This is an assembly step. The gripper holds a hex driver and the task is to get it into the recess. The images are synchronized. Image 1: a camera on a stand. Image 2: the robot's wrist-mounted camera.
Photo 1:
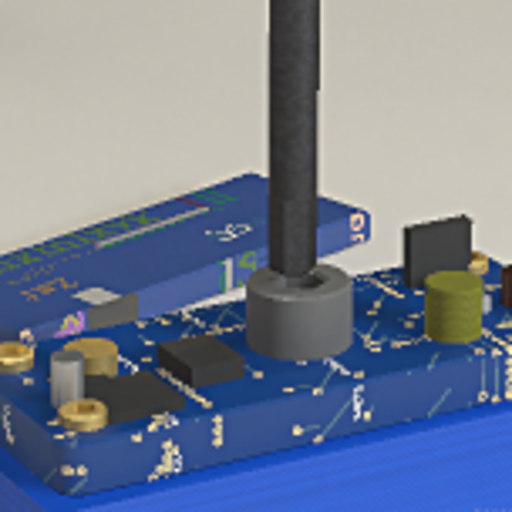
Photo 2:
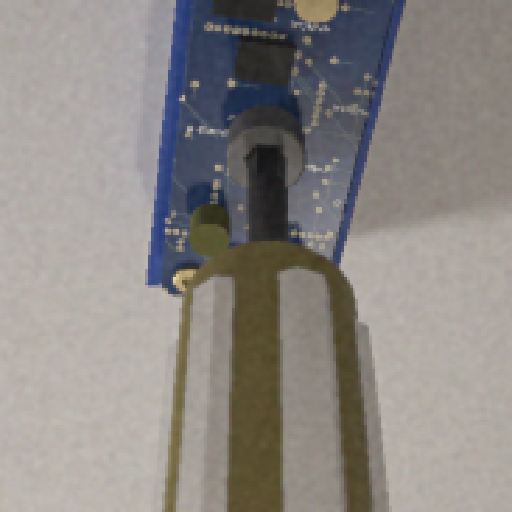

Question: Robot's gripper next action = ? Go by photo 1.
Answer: Turn the hex driver 10° clockwise, as seen from its back end. Shift the hex driver 0.9 mm right and 0.5 mm away from the camera. Then guide it straight in.
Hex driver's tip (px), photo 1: (292, 269)
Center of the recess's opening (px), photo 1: (299, 278)
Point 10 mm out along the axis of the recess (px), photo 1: (300, 202)
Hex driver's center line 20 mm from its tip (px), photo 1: (293, 114)
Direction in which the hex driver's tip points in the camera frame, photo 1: [0.03, 0.91, 0.41]
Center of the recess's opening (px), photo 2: (266, 161)
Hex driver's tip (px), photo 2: (267, 160)
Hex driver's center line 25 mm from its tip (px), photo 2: (268, 241)
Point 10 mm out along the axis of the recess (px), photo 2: (266, 191)
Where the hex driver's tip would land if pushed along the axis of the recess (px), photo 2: (267, 156)
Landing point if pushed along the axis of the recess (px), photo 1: (292, 280)
